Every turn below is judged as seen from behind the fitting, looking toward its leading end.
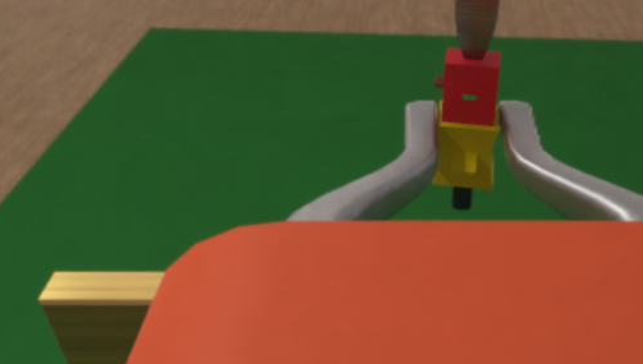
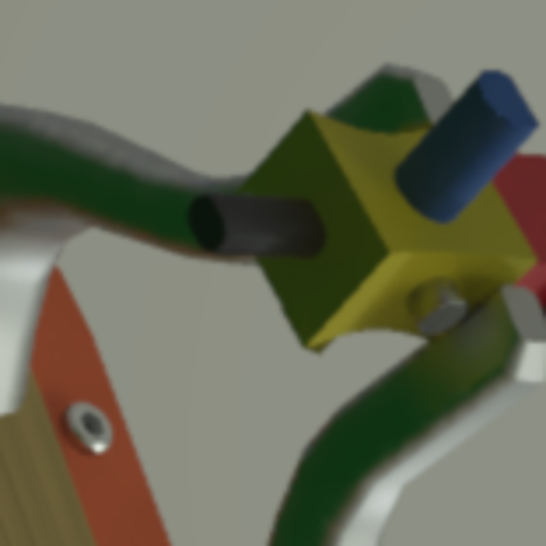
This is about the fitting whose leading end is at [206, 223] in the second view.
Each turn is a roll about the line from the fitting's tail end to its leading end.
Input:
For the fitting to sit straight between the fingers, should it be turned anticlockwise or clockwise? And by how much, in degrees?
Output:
Anticlockwise, 8°
